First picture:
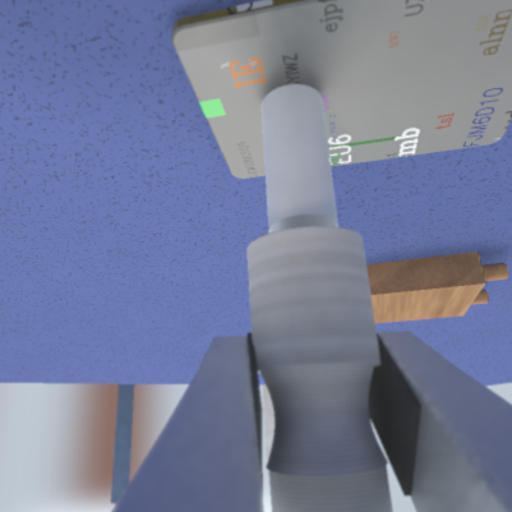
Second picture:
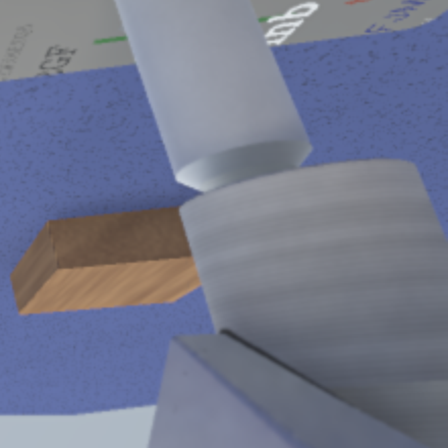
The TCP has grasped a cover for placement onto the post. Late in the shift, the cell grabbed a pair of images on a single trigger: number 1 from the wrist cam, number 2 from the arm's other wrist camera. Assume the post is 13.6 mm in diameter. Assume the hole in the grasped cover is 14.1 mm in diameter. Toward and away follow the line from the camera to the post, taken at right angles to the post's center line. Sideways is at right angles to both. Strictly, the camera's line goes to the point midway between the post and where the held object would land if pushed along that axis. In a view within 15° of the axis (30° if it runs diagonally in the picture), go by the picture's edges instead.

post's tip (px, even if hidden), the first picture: (304, 238)
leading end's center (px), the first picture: (303, 245)
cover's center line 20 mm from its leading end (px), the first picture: (315, 358)
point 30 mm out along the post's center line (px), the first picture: (319, 399)
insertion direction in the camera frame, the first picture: [-0.03, -0.92, 0.39]
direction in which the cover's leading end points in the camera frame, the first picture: [-0.05, -0.94, 0.33]
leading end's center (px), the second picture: (288, 189)
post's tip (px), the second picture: (247, 178)
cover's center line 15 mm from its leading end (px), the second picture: (335, 322)
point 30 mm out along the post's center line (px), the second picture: (345, 436)
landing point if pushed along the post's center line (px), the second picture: (275, 159)
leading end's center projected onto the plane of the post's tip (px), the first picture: (302, 226)
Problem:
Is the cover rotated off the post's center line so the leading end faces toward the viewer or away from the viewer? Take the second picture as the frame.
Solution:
toward
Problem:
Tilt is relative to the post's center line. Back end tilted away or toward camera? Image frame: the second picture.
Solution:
away
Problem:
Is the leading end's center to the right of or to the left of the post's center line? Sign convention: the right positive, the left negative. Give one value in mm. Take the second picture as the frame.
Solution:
3.2
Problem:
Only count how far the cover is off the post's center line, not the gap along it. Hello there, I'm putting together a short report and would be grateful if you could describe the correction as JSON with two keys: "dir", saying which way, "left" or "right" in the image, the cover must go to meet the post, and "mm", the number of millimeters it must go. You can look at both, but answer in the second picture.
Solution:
{"dir": "left", "mm": 3.2}
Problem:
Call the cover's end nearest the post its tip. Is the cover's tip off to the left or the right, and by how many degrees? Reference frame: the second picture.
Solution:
The right, 2°
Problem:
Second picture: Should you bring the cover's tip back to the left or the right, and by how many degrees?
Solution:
The left, 2°
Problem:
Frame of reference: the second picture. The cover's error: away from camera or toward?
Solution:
Toward the camera.
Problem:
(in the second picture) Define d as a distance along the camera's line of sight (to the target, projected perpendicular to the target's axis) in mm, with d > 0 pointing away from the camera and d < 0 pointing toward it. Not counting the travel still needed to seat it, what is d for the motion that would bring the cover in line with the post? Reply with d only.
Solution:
5.1
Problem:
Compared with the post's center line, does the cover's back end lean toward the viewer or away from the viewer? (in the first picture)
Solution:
away
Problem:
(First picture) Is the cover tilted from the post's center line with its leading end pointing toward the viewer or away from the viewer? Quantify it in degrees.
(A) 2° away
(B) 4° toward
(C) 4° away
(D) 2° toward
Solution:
B
